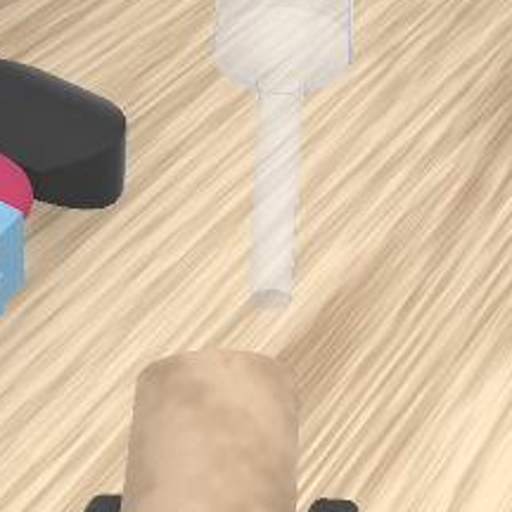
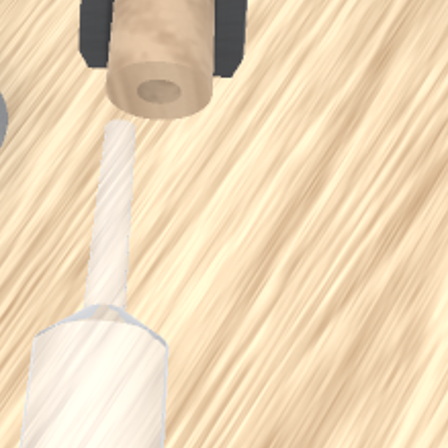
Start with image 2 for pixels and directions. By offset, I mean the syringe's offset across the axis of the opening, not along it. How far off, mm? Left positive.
3.6 mm
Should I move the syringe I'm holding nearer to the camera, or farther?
I should move it farther.
